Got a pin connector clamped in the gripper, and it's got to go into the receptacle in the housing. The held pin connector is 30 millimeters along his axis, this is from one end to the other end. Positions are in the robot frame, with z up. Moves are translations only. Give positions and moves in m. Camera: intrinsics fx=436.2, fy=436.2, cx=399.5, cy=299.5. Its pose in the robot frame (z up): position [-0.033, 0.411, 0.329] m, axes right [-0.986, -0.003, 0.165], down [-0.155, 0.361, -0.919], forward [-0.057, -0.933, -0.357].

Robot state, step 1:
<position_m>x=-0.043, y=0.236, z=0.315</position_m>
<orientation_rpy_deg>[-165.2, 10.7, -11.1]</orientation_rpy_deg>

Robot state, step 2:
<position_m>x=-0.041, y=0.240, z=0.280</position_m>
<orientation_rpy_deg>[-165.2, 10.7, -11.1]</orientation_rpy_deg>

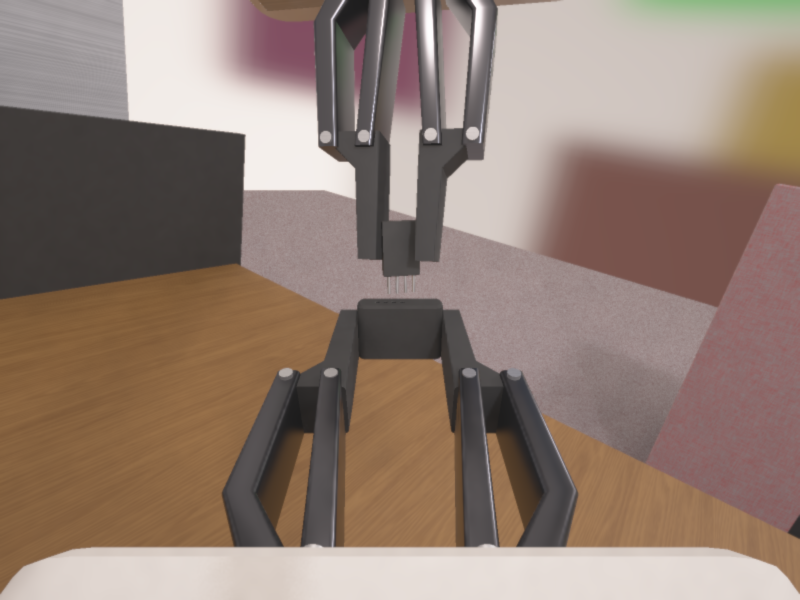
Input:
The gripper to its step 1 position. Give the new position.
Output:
x=-0.043, y=0.236, z=0.315
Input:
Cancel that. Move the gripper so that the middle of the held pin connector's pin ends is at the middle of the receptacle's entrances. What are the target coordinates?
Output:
x=-0.037, y=0.240, z=0.275
